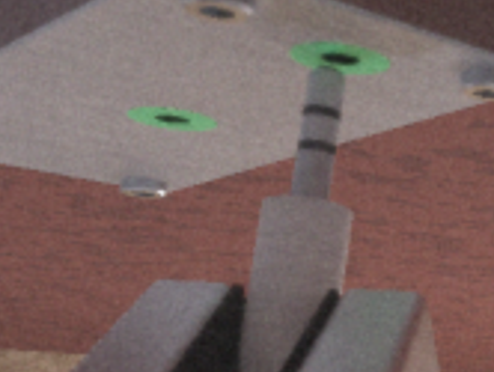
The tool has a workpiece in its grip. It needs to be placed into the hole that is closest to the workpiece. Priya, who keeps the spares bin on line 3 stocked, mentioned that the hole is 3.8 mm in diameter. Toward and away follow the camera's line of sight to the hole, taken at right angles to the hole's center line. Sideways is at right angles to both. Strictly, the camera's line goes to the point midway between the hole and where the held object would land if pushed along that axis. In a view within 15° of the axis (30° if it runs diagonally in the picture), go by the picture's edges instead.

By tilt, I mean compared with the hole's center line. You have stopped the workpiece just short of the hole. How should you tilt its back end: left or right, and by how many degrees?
Right, 3°

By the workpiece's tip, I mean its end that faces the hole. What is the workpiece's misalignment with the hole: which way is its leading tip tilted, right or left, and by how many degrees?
Right, 3 degrees

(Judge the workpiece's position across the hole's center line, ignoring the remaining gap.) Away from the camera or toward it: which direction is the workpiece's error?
Away from the camera.

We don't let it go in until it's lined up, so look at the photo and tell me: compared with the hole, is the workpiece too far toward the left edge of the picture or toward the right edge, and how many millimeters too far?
Toward the left edge, 1 mm
